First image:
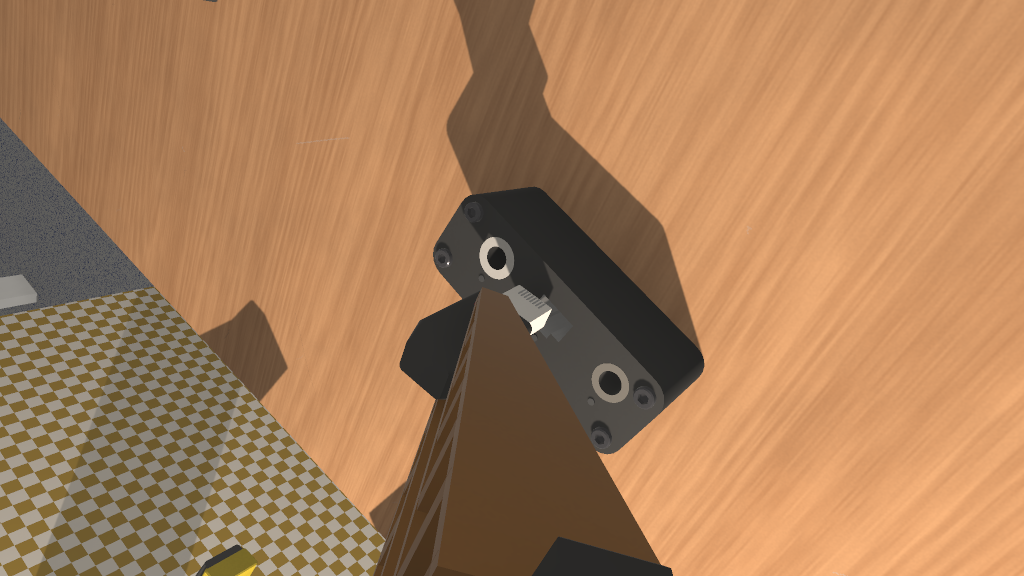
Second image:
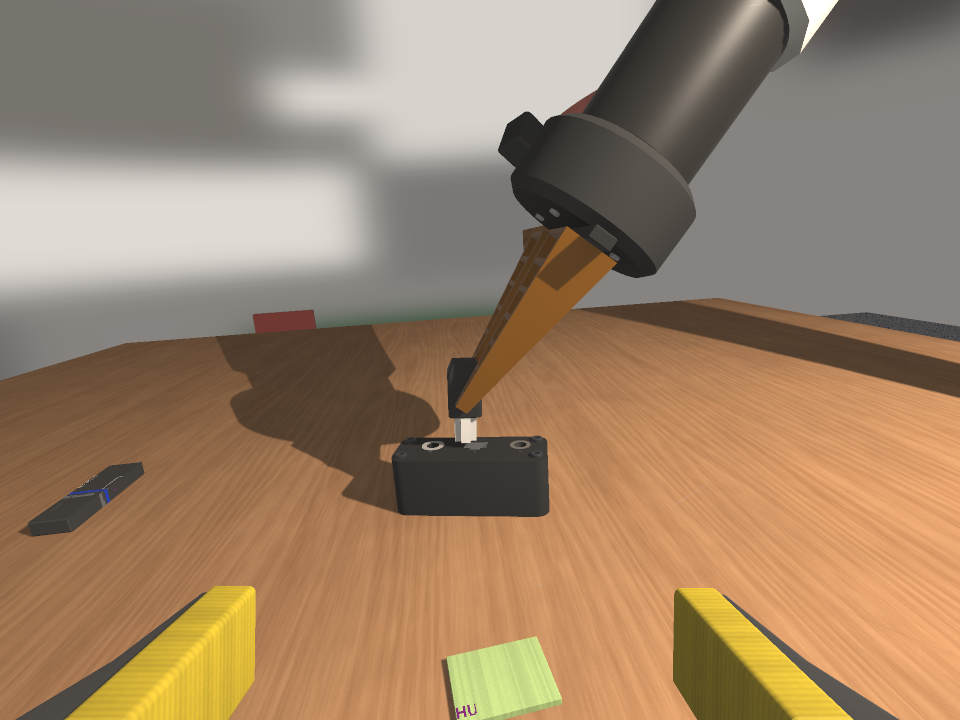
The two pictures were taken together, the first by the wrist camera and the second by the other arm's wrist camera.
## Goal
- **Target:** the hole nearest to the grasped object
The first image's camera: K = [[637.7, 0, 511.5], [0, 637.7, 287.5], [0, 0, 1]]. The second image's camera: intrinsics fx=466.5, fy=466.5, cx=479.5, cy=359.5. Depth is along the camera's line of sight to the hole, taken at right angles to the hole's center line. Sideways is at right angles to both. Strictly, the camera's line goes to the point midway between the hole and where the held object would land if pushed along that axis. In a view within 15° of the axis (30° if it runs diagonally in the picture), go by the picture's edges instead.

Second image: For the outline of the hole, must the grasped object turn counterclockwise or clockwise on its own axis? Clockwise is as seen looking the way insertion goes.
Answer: clockwise
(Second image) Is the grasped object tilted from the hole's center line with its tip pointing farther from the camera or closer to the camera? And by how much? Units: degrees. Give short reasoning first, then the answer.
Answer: If it were straight, the grasped object would be seen about 67° from end-on
It's seen about 62° from end-on
Its rear end leans 67 - 62 = 5° closer to the camera, so its tip points farther from the camera
So: farther, 5°
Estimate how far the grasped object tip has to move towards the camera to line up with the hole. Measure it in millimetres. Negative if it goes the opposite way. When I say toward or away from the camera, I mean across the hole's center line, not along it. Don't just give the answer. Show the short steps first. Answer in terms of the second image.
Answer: The second image: tip at (465, 438), hole at (476, 445)
The first image: tip at (531, 305), hole at (551, 318)
Let g be the gap along the axis, d the offset away from the second image's camera, and s the offset to the right in the second image
s ≈ -5.4 mm
In the second image it looks 3.9 mm out along the axis: 0.91 g + 0.41 d = 3.9
In the first image it looks 3.3 mm out along the axis: 0.57 g - 0.7 d - 0.42 s = 3.3
Solving: g = 3.6 mm, d = 1.5 mm
So: 1.5
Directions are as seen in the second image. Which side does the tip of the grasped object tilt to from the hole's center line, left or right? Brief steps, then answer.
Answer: Tip at (465, 438)
30 mm back along its center line: (464, 387)
If it were straight, that would be at (461, 385)
The difference has a component of 3.0 px right
At about 1.91 px/mm, that's 3.0 / 1.91 = 1.6 mm
Its rear end leans asin(1.6 / 30) = 3° that way, so its tip points left
So: left
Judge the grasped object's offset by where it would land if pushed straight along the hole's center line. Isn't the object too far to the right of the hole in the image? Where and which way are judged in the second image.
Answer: No
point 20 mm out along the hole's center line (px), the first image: (510, 337)
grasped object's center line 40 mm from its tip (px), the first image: (436, 361)
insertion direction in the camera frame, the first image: [0.57, -0.20, 0.80]
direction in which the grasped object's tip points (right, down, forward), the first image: [0.56, -0.30, 0.77]
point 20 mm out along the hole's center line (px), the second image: (473, 410)
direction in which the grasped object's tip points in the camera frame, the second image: [0.01, 0.95, 0.32]
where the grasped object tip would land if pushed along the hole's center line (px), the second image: (466, 444)
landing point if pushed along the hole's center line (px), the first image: (539, 302)
